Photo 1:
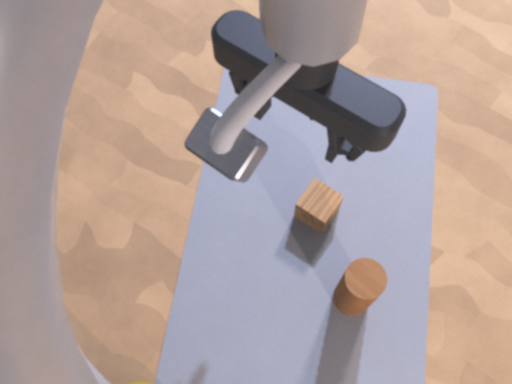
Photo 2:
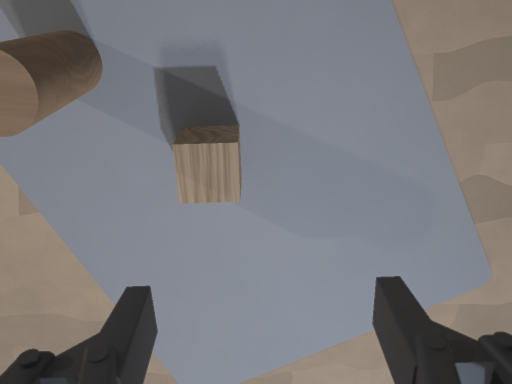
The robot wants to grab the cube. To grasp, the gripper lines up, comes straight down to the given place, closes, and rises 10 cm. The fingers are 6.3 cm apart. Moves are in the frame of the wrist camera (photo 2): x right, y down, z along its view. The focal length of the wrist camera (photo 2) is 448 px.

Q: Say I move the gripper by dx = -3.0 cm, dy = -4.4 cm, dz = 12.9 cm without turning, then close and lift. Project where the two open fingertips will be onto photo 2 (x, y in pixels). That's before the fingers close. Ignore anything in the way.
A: [153, 174] and [262, 169]

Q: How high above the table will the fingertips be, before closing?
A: 4.0 cm

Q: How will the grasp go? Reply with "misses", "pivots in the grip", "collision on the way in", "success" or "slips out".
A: misses

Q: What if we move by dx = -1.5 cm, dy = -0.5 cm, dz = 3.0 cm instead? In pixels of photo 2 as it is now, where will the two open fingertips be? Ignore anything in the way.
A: [130, 273] and [307, 266]

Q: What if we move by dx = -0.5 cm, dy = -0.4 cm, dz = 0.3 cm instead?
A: [140, 295] and [355, 286]

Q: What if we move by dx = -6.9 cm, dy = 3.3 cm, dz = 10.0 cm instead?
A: [64, 322] and [187, 318]

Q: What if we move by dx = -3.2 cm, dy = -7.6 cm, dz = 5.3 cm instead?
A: [105, 87] and [260, 80]
